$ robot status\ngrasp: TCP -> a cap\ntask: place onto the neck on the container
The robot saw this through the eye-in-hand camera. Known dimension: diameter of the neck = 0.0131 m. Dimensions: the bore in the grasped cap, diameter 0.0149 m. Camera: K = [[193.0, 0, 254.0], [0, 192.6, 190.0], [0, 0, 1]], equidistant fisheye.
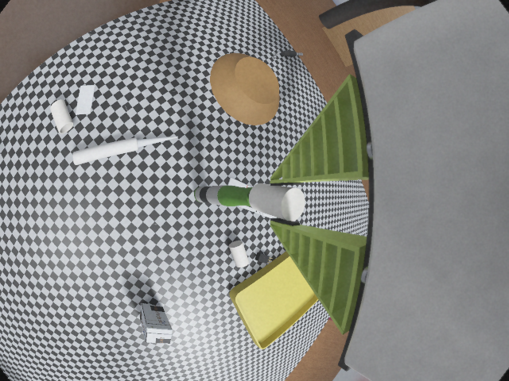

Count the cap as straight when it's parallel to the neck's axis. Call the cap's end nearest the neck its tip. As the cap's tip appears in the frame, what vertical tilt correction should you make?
Tip tilted down
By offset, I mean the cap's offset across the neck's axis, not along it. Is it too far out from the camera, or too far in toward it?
Too far in toward the camera, 1.9 mm.
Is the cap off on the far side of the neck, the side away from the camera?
No
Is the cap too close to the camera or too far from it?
Too close
